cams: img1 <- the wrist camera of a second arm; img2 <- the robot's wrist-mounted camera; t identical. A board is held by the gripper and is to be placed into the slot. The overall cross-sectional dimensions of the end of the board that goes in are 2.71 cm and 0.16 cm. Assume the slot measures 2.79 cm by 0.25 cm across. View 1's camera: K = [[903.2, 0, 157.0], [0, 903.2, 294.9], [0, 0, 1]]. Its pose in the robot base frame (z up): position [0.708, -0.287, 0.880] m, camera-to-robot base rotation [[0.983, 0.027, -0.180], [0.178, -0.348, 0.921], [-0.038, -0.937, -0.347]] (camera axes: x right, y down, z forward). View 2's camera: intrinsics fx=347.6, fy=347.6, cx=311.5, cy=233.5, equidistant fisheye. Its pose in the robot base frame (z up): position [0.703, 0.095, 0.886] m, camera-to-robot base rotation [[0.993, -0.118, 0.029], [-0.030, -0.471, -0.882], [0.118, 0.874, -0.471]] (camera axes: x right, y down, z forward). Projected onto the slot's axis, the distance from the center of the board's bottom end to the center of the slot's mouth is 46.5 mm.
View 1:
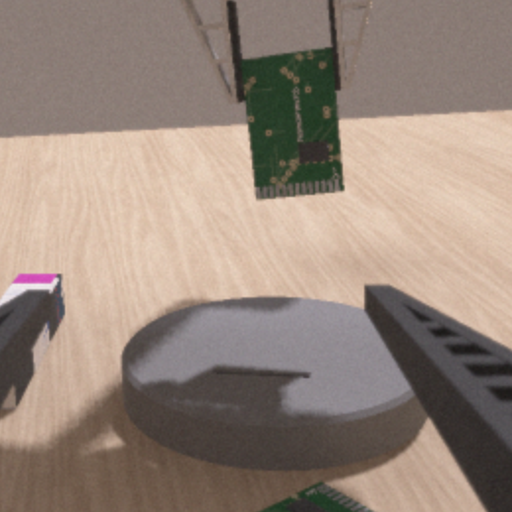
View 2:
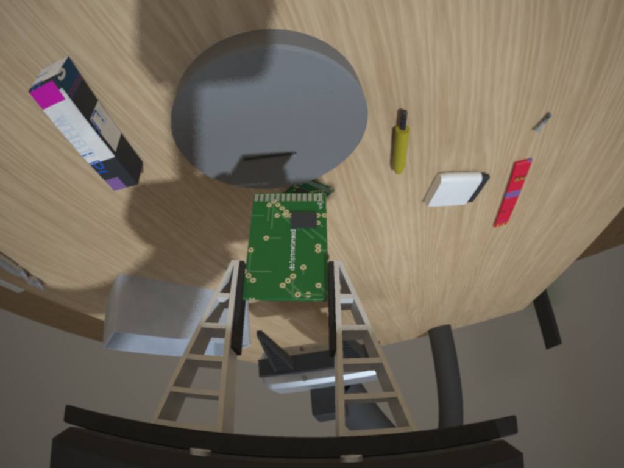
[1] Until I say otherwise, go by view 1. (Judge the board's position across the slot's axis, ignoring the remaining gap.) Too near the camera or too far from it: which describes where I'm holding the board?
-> Too far from it.
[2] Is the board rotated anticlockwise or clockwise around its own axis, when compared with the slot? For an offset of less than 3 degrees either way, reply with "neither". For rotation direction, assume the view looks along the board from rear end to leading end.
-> neither
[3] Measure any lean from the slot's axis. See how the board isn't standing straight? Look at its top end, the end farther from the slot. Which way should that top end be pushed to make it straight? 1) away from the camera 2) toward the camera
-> 2
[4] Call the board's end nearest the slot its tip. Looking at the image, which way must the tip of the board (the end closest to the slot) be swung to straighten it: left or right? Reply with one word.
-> left
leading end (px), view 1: (299, 195)
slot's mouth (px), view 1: (261, 372)
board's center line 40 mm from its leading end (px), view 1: (286, 62)
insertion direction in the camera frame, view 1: [0.04, 0.94, 0.35]
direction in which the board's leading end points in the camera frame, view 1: [0.13, 0.96, 0.24]
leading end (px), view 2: (290, 194)
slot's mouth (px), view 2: (269, 157)
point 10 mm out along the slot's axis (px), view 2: (270, 171)
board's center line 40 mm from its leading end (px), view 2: (285, 292)
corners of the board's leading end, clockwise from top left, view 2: (254, 193), (325, 192), (325, 195), (254, 195)
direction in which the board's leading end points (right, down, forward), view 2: [0.00, -0.83, 0.55]
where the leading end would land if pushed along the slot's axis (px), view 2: (282, 112)
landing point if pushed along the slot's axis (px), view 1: (297, 334)
